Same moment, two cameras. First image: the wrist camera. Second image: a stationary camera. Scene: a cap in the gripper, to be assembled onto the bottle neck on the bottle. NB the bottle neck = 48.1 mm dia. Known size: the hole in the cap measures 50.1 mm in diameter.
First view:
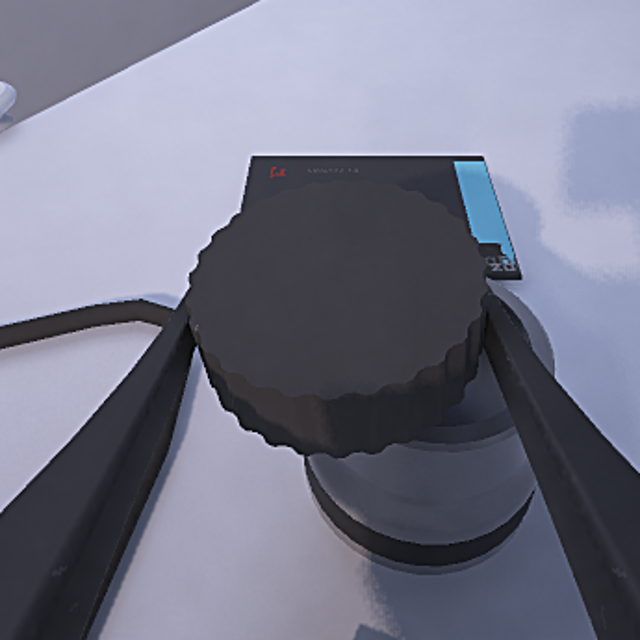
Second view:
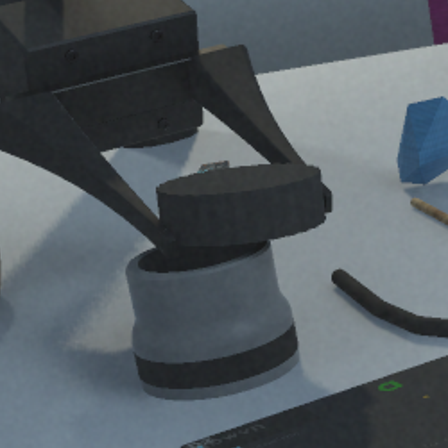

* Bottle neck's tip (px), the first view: (431, 339)
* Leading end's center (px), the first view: (342, 329)
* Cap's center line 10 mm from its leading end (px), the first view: (338, 294)
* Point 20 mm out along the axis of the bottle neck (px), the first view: (441, 265)
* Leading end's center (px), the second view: (244, 228)
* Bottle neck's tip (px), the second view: (197, 253)
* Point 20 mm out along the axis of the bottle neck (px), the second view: (185, 193)
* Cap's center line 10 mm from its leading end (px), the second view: (240, 198)
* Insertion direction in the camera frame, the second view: [0.18, 0.94, 0.30]
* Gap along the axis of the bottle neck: 0.004 m
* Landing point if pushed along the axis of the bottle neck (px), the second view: (245, 238)
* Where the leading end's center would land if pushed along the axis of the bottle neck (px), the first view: (342, 341)

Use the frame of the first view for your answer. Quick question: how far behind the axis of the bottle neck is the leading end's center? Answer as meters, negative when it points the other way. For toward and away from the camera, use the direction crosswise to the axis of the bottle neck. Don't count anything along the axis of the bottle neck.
-0.002

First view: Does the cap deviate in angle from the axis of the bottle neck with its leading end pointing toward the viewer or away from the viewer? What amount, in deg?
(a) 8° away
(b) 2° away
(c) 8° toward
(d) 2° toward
b

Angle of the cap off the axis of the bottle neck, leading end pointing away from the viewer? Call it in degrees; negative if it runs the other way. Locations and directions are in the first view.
+2

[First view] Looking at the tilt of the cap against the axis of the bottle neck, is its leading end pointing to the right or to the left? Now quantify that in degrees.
5° right

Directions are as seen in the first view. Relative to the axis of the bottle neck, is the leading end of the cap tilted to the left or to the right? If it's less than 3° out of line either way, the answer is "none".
Right

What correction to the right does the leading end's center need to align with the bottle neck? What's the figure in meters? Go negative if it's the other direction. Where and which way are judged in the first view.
+0.018

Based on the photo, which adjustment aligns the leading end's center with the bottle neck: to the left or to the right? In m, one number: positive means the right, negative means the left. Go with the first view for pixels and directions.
+0.018
